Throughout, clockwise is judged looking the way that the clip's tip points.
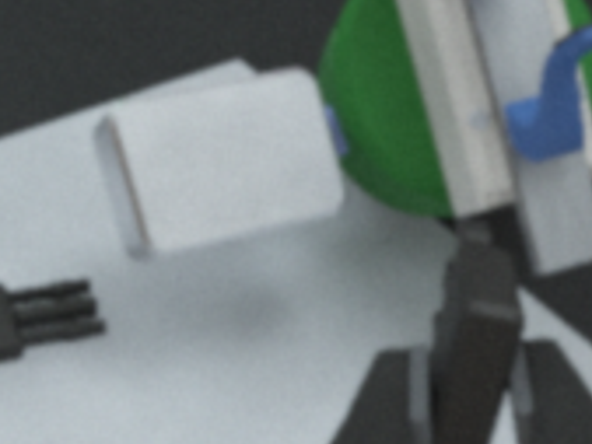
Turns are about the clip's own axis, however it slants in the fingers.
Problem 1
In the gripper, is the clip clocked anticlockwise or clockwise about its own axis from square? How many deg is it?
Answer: 17.6° clockwise
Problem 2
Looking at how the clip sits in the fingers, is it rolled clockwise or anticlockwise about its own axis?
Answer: clockwise
